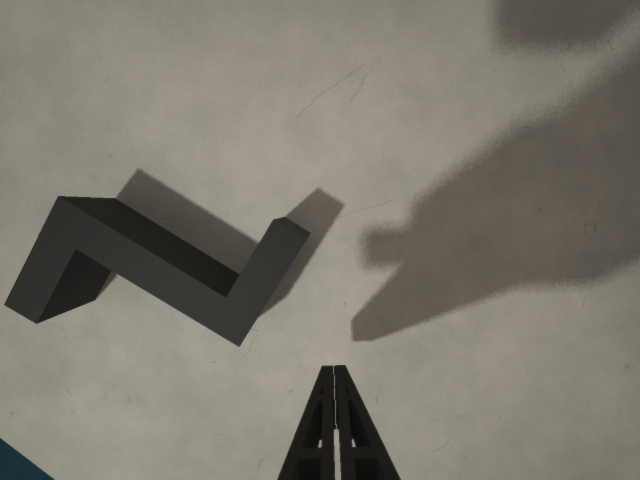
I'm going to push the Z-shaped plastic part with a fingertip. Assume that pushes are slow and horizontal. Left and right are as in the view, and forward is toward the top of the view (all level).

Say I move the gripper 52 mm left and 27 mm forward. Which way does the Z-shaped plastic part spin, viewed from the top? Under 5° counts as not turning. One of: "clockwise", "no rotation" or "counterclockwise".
no rotation

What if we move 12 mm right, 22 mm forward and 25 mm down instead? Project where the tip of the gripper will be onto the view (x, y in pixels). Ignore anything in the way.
(355, 310)

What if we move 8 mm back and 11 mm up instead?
(334, 412)

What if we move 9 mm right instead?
(355, 378)

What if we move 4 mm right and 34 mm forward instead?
(344, 302)
